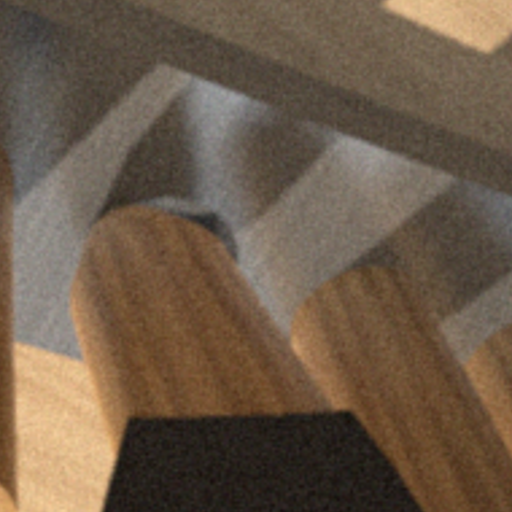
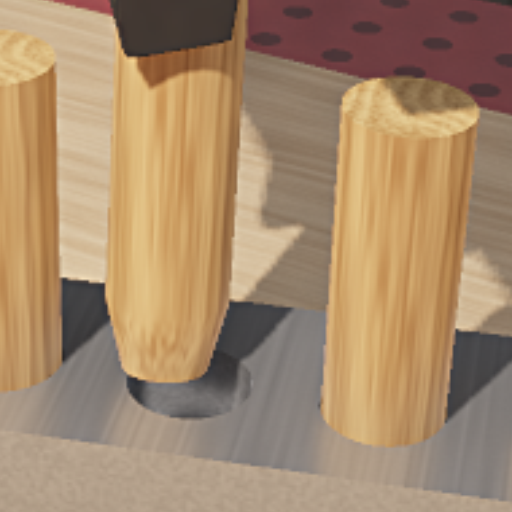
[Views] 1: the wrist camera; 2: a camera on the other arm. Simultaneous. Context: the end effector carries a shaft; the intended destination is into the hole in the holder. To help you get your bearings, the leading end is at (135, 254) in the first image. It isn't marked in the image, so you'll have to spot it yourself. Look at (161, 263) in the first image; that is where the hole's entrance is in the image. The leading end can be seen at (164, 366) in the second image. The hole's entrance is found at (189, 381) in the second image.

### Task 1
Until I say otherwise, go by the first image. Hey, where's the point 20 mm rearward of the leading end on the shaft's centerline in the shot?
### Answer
(175, 340)

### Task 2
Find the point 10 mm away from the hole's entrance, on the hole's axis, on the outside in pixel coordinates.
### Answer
(173, 318)

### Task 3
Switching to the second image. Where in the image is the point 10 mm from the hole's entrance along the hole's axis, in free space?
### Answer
(191, 321)

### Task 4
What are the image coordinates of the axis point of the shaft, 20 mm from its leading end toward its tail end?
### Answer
(171, 230)

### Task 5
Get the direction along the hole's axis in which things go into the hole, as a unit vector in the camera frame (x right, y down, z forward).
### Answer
[-0.05, 0.85, 0.53]

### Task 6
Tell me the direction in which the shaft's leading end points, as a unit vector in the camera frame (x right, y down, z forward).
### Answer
[-0.07, 0.94, 0.33]

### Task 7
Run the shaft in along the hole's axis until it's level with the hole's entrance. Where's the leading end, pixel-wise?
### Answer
(164, 374)

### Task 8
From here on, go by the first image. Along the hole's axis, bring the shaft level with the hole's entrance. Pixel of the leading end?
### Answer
(134, 247)

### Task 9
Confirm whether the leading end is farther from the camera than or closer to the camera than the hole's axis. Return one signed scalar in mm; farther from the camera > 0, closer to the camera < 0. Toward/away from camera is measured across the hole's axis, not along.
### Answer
-3.0

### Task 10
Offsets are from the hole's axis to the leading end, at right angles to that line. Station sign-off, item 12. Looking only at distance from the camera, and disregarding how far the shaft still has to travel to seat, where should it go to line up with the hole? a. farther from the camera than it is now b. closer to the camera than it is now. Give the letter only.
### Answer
a

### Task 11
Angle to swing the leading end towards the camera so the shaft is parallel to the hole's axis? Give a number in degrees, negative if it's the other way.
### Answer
10

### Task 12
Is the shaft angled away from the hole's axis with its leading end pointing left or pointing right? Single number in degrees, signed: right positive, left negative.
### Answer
-6
